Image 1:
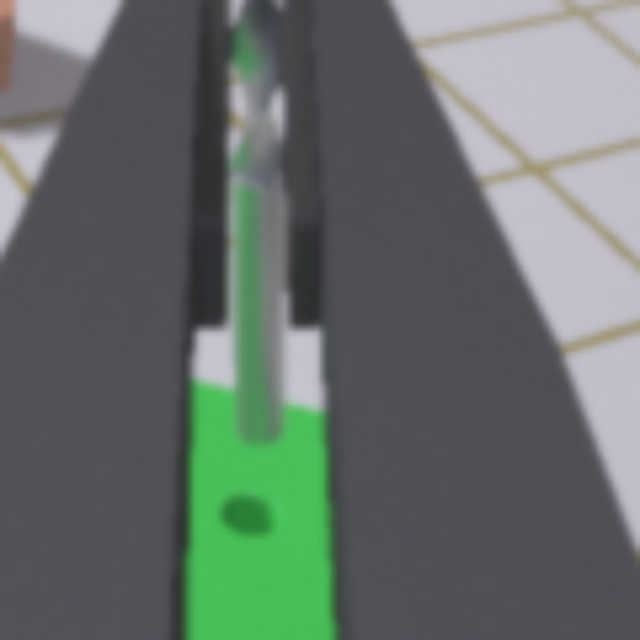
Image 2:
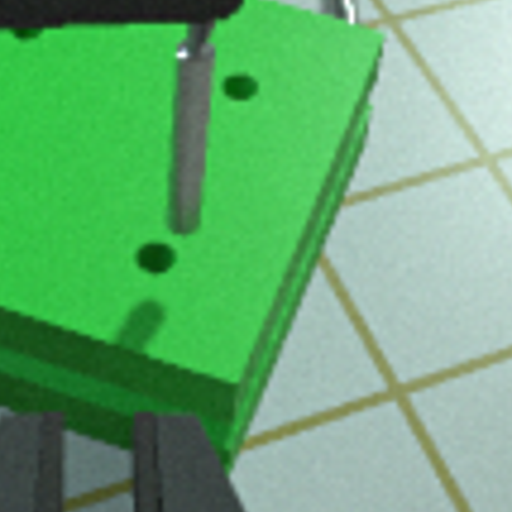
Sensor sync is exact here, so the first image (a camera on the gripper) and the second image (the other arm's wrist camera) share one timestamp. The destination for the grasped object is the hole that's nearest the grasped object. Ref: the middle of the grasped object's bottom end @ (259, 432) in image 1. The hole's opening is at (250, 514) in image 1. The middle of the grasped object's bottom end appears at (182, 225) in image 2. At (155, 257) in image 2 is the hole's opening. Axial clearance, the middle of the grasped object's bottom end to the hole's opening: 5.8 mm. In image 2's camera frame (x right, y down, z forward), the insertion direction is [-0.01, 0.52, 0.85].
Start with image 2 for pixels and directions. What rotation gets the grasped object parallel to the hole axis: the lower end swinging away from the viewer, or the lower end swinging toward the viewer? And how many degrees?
away, 7°
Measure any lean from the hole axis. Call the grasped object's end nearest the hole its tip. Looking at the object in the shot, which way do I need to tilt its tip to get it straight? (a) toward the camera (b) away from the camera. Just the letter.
b
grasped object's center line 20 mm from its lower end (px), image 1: (257, 206)
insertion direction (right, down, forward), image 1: [-0.13, 0.88, 0.46]
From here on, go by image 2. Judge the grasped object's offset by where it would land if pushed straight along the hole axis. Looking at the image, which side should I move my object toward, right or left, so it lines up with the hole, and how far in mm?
Left, 3 mm
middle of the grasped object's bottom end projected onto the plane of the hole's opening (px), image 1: (250, 489)
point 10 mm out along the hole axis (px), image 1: (266, 414)
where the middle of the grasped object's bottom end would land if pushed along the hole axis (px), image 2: (181, 260)
